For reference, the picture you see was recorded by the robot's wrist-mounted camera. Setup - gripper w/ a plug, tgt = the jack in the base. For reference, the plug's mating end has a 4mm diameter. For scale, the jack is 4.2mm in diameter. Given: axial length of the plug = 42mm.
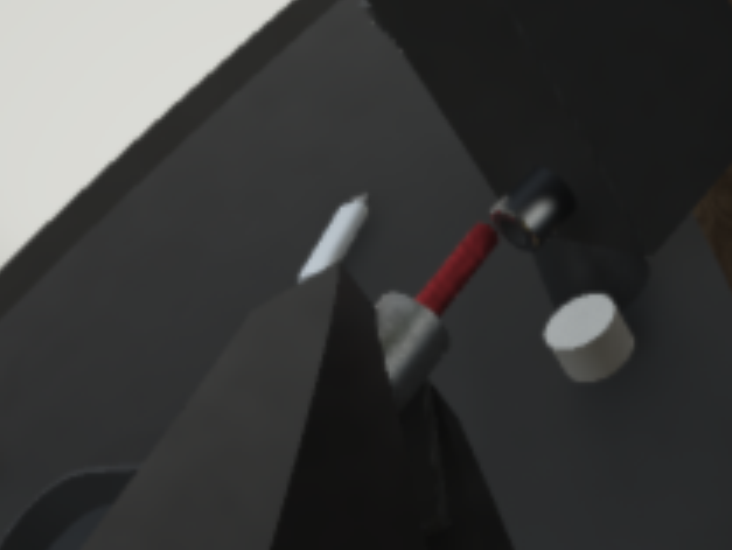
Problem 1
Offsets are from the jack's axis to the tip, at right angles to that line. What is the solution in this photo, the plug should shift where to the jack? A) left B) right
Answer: B

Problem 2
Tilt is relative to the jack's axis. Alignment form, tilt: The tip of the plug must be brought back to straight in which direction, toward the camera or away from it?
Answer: The tip must be brought back 11° toward the camera.

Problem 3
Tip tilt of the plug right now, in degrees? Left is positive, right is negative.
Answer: +5°

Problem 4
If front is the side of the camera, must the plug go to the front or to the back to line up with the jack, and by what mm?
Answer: To the front, 5 mm.
